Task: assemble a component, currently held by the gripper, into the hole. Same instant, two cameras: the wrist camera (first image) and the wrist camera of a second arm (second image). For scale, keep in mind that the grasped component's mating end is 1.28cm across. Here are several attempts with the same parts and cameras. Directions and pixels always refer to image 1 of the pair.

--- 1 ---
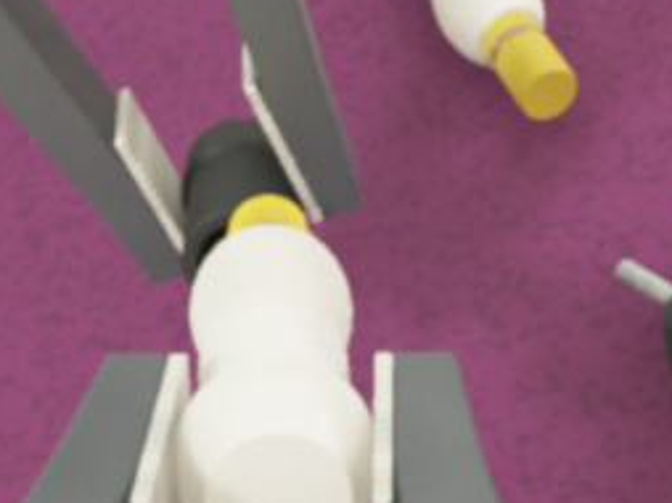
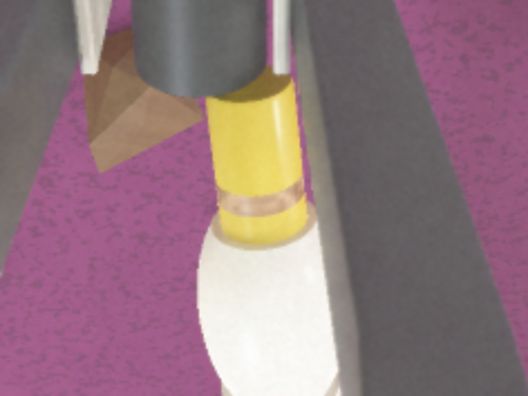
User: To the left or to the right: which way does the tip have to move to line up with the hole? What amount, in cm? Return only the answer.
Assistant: Left, 0.5 cm
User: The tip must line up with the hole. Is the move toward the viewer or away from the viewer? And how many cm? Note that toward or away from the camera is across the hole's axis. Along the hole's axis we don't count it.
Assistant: Away, 0.7 cm
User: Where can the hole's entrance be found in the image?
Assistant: (239, 262)

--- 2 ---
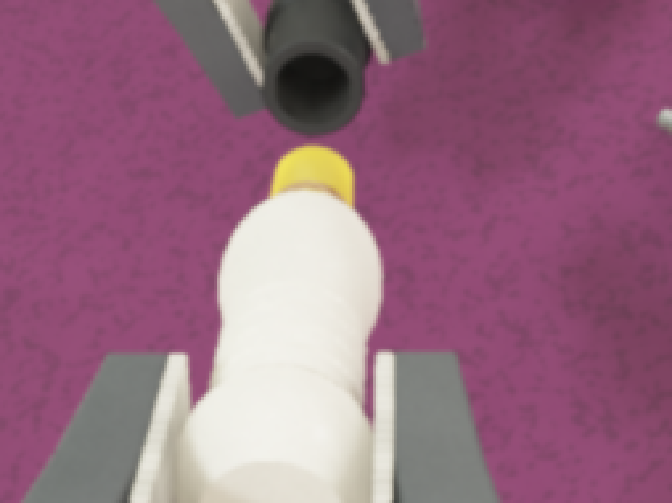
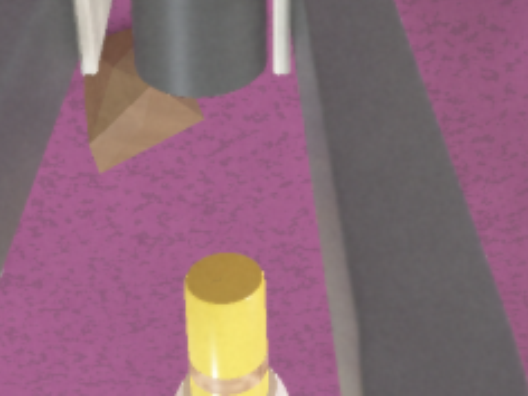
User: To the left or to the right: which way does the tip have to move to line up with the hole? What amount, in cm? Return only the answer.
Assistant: Left, 0.2 cm
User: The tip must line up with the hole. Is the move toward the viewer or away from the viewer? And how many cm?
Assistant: Away, 0.1 cm
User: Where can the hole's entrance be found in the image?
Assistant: (312, 89)

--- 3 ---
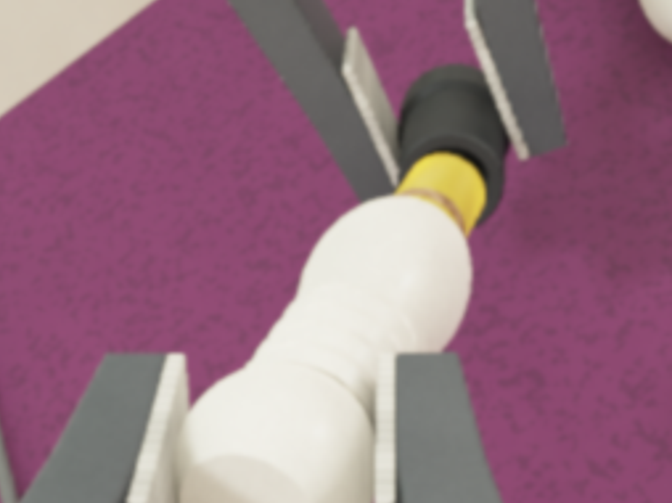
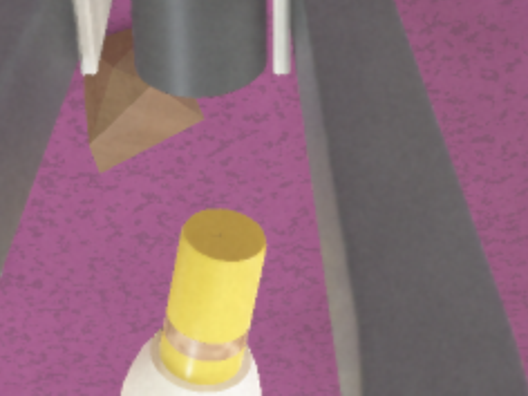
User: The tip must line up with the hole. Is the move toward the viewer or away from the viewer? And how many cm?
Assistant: Away, 0.9 cm
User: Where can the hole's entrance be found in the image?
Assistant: (450, 184)

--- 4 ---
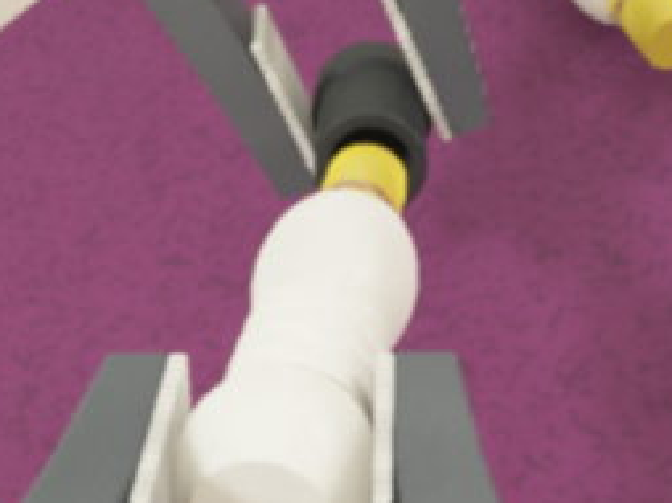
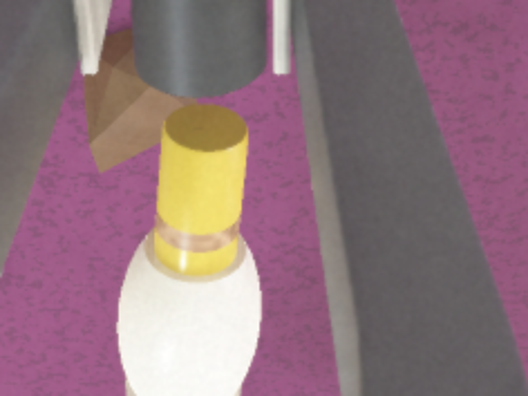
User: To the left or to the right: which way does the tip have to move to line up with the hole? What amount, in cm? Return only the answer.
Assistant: 0.0 cm
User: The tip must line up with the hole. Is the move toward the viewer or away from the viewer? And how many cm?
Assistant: Away, 0.2 cm
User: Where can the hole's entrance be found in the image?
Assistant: (370, 166)

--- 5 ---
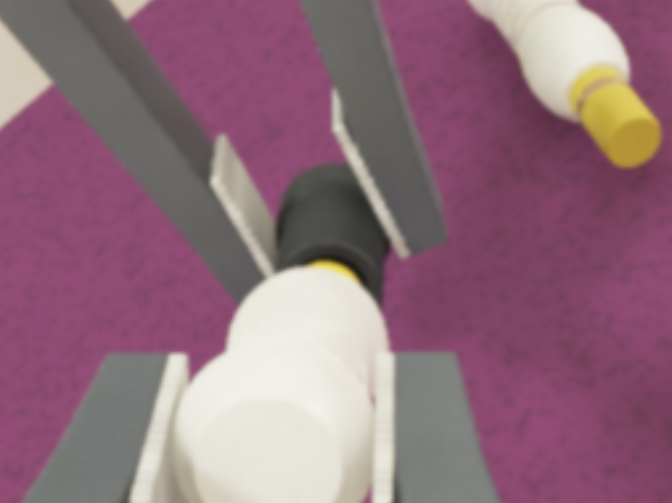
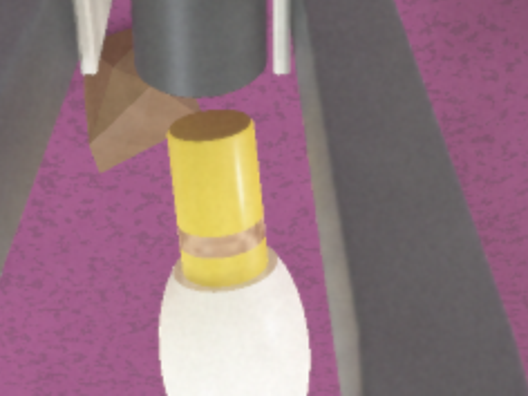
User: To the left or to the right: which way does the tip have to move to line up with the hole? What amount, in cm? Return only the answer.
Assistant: 0.0 cm
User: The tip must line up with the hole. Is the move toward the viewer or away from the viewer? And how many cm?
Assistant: Away, 0.3 cm
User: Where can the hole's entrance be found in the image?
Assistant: (328, 293)

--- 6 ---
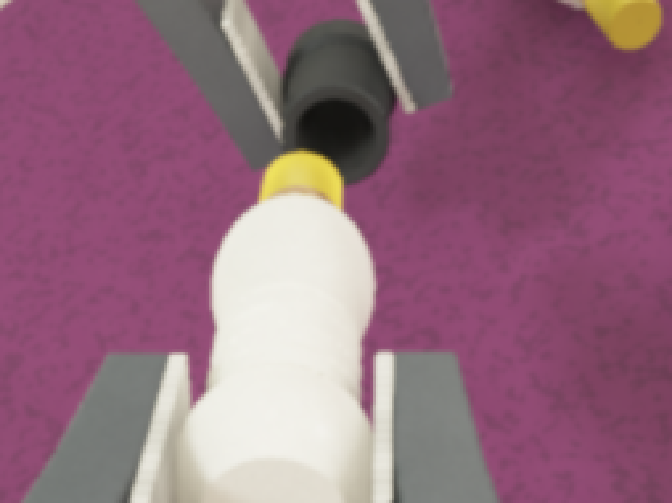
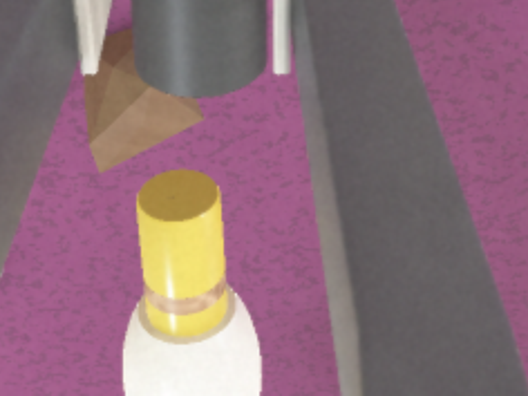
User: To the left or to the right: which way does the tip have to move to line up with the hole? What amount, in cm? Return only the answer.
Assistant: Right, 0.4 cm
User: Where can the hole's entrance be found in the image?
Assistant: (335, 137)
